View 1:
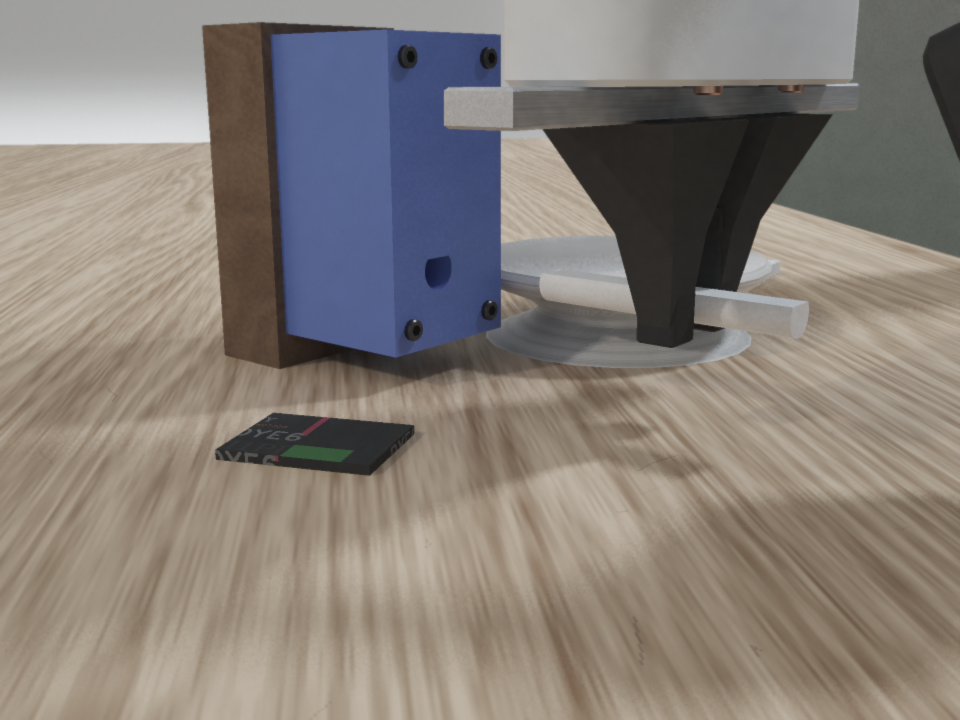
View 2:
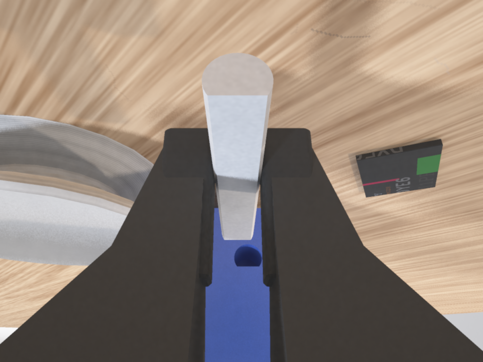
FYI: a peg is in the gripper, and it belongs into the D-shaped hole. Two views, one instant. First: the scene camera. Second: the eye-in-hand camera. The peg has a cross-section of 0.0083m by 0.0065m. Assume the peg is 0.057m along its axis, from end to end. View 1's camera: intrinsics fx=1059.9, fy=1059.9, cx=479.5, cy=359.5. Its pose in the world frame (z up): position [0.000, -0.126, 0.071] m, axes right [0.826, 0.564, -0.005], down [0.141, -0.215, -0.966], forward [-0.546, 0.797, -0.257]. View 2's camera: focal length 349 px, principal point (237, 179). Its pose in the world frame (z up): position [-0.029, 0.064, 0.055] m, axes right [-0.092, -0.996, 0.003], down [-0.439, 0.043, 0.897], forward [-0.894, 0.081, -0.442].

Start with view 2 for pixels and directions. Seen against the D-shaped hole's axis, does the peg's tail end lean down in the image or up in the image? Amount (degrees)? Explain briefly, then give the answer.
Tip at (237, 231)
50 mm back along its center line: (237, 116)
If it were straight, that would be at (237, 116)
The difference has a component of 0.0 px down in the image
At about 6.08 px/mm, that's 0.0 / 6.08 = 0.0 mm
Its tail end leans asin(0.0 / 50) = 0° that way
=> 0°

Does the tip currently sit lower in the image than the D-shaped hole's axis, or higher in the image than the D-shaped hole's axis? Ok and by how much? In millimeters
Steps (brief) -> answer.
Tip at (237, 231), D-shaped hole at (248, 257)
Gap along the axis ≈ 29.9 mm
Pushed straight in, it lands at (237, 258)
Its miss has a component of 0.4 px down in the image
Scale that way ≈ 2.93 px/mm
Offset = 0.4 / 2.93 = 0.1 mm
=> Lower, 0.1 mm

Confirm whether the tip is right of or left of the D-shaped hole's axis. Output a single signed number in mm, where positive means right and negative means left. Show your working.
Tip at (237, 231), D-shaped hole at (248, 257)
Gap along the axis ≈ 29.9 mm
Pushed straight in, it lands at (237, 258)
Its miss has a component of 10.5 px left
Scale that way ≈ 2.94 px/mm
Offset = 10.5 / 2.94 = 3.6 mm
=> -3.6

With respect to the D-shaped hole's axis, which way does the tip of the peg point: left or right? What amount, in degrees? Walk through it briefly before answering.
Tip at (237, 231)
50 mm back along its center line: (237, 116)
If it were straight, that would be at (237, 116)
The difference has a component of 0.0 px left
At about 7.44 px/mm, that's 0.0 / 7.44 = 0.0 mm
Its tail end leans asin(0.0 / 50) = 0° that way
=> 0°
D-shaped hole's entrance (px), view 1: (438, 269)
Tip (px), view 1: (550, 281)
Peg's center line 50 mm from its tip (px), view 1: (763, 311)
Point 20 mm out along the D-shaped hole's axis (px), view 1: (505, 279)
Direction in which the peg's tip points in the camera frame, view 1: [-0.77, -0.16, 0.62]
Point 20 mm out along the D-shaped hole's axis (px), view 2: (249, 241)
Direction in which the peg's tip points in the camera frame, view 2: [0.00, 0.44, 0.90]
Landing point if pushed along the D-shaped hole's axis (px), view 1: (448, 267)
